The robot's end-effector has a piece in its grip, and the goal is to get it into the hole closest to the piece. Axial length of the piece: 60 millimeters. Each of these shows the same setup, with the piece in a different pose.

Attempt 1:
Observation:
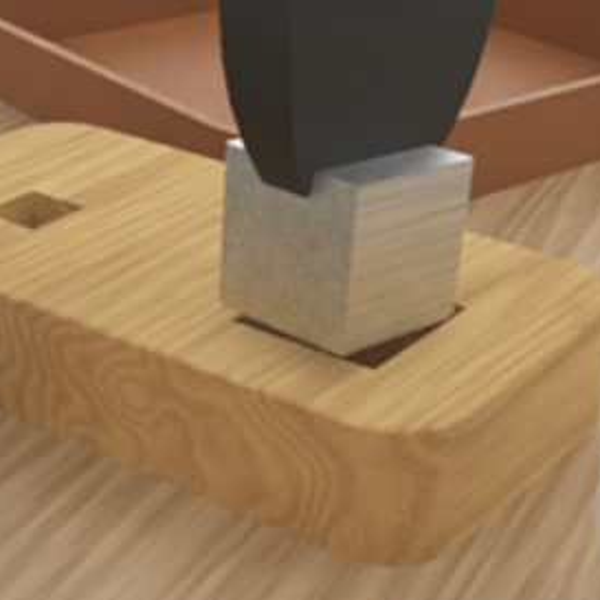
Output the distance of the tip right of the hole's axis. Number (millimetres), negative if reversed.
-1.9
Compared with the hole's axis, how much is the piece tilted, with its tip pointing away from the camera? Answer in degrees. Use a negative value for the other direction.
-5
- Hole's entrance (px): (350, 314)
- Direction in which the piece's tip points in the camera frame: [-0.07, 0.87, 0.49]

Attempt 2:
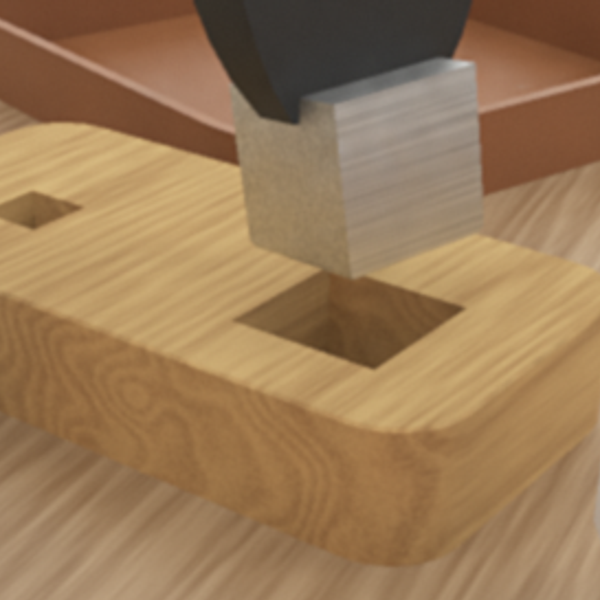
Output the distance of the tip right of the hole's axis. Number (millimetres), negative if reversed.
1.5
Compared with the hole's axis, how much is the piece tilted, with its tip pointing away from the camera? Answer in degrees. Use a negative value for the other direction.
-5
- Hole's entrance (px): (350, 314)
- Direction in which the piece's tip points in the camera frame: [0.11, 0.87, 0.48]

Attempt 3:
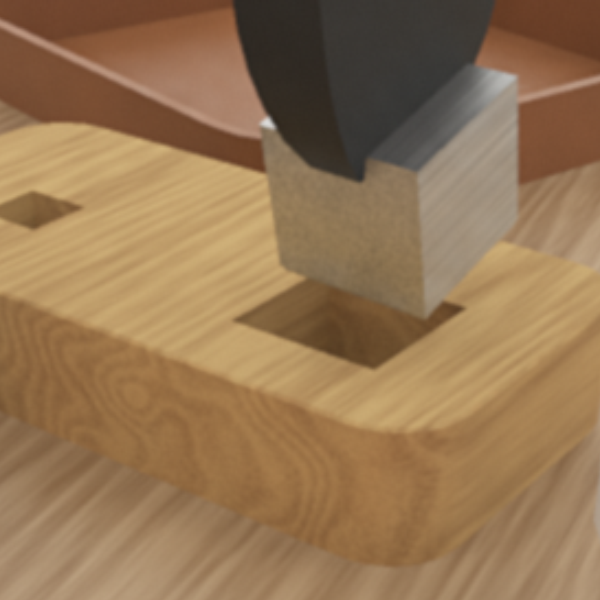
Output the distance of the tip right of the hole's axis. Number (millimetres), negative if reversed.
5.6
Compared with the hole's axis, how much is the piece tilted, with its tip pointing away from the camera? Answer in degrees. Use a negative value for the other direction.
14
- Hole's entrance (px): (350, 314)
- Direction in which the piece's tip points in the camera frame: [0.11, 0.68, 0.73]
